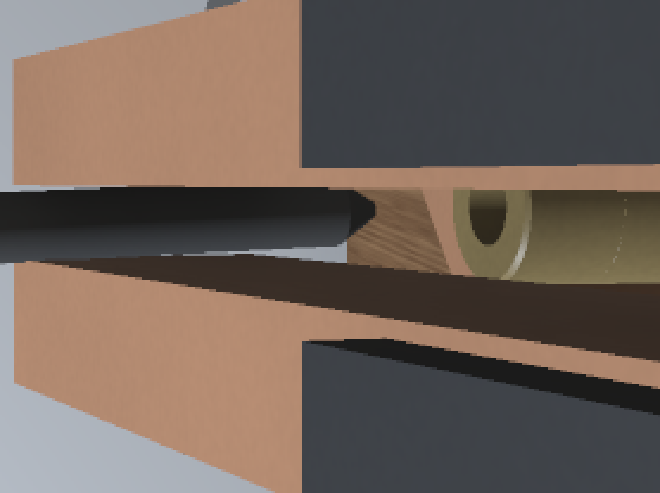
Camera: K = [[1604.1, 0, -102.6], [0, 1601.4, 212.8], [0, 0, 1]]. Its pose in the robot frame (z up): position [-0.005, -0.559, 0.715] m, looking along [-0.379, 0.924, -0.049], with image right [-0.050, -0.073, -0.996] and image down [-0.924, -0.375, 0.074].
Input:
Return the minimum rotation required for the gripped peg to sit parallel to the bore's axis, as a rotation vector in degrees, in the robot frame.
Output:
[-5, 0, 0]
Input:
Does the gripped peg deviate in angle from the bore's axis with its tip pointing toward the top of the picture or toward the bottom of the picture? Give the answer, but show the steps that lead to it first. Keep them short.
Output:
Tip at (372, 209)
30 mm back along its center line: (56, 225)
If it were straight, that would be at (48, 214)
The difference has a component of 11.3 px toward the bottom of the picture
At about 11.34 px/mm, that's 11.3 / 11.34 = 1.0 mm
Its rear end leans asin(1.0 / 30) = 2° that way, so its tip points toward the top of the picture
So: Up
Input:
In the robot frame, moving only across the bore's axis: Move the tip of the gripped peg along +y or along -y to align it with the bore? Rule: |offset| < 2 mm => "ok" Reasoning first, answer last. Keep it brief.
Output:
Move toward the bottom of the picture ≈ -0.2 mm, along [-0.92, -0.38, 0.06]
Move to the far side ≈ -1.6 mm, along [-0.37, 0.93, 0.06]
y: -0.2 × -0.38 + -1.6 × 0.93 = -1.4 mm
So: ok
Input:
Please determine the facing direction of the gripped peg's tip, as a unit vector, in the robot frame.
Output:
[-0.08, 0.13, -0.99]
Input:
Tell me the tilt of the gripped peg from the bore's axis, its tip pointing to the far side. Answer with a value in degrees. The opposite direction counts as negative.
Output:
5
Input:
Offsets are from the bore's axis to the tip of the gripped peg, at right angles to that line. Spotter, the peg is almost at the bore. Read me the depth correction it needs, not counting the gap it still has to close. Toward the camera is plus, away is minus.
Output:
+1.6 mm
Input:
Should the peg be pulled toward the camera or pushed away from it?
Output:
pulled
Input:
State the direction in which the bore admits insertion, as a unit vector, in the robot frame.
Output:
[-0.08, 0.03, -1.00]
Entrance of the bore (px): (487, 206)
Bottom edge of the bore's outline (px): (487, 245)
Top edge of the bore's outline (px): (486, 167)
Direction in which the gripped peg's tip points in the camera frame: [0.98, -0.05, 0.20]
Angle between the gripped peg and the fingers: 91 degrees
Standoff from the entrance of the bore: 10.2 mm
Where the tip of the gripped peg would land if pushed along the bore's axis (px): (479, 208)
